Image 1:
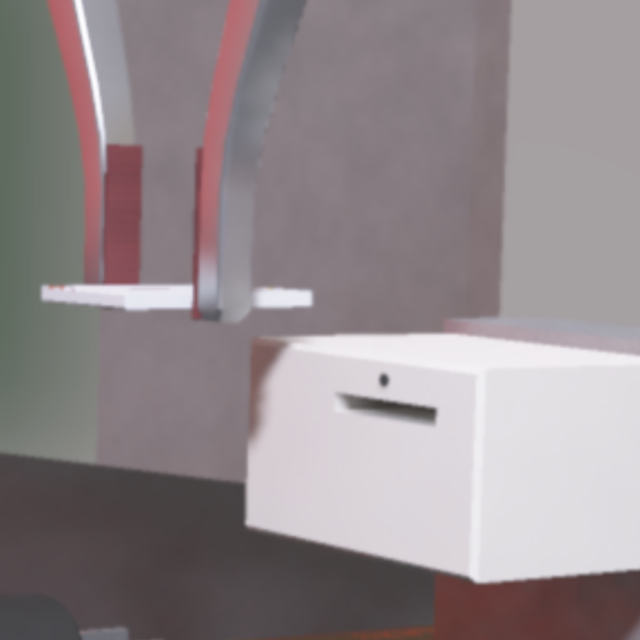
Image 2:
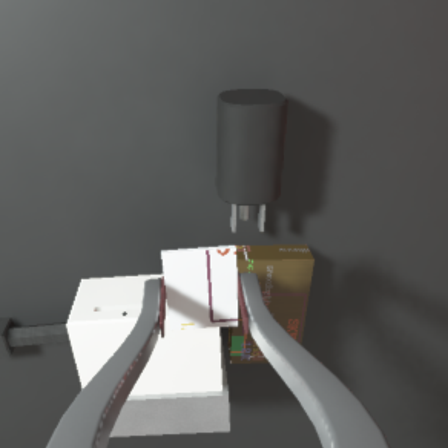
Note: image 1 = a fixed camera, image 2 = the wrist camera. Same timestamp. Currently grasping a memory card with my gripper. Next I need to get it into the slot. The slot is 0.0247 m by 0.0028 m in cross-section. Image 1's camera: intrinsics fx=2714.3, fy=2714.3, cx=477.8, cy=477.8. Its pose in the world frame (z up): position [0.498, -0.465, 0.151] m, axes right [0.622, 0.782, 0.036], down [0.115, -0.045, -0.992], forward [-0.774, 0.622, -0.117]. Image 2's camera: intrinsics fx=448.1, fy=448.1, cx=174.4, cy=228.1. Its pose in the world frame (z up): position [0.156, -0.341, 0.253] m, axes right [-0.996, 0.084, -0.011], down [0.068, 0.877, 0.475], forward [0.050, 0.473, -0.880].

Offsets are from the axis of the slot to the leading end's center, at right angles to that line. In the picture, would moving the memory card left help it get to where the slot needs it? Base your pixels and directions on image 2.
Yes
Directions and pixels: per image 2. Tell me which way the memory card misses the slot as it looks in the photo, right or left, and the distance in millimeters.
Right, 28 millimeters
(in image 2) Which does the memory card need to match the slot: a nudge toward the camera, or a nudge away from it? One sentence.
It needs a nudge away from the camera.
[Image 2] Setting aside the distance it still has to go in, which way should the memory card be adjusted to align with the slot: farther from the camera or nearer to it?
Farther
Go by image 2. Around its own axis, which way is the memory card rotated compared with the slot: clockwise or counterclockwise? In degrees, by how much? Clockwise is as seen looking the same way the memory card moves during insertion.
Counterclockwise, 1°
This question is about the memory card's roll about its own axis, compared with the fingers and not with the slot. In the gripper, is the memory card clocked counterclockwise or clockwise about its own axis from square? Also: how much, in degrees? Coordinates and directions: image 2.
Counterclockwise, 1°
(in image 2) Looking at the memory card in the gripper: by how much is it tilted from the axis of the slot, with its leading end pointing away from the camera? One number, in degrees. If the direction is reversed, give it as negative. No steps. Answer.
0
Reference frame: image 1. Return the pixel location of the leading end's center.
[266, 295]
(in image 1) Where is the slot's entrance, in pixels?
[384, 409]
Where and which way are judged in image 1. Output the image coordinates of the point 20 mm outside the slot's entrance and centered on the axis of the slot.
[268, 413]
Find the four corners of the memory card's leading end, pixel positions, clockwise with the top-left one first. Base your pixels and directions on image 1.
[223, 284], [312, 291], [312, 305], [223, 298]
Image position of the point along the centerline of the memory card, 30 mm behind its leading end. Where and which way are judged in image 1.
[94, 297]
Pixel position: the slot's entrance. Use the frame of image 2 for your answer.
[125, 307]
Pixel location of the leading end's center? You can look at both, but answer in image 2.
[203, 326]
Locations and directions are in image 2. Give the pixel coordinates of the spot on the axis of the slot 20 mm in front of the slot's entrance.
[118, 264]
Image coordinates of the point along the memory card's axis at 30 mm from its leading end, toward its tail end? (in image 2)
[199, 254]
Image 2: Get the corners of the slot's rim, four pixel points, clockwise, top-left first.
[95, 306], [157, 303], [157, 307], [93, 311]
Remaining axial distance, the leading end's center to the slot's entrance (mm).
1 mm
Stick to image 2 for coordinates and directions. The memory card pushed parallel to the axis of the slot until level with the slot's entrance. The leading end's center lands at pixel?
[204, 327]
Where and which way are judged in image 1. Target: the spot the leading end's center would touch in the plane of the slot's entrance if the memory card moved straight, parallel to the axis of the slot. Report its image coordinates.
[270, 295]
